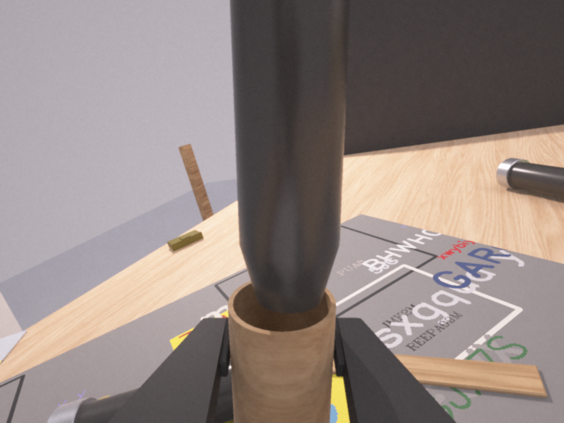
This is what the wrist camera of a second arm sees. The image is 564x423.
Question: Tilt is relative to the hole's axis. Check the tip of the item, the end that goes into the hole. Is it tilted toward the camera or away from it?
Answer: Toward the camera

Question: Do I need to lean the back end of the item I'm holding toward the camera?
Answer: Yes.

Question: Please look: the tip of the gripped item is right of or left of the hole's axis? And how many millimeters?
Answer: right, 1.9 mm

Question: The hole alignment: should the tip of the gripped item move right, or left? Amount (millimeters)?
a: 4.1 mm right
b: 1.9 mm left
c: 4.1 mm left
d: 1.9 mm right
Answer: b

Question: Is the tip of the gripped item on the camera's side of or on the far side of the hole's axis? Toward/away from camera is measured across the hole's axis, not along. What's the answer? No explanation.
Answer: far side
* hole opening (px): (281, 300)
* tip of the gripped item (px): (289, 295)
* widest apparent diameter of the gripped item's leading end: 66 px
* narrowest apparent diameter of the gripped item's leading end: 33 px
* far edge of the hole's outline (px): (282, 277)
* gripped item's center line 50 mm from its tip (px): (289, 94)
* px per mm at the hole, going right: 3.8
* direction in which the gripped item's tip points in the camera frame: [0.00, 0.96, 0.27]
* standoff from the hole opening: 1.3 mm
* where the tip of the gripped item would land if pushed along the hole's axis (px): (289, 299)
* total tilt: 2 degrees
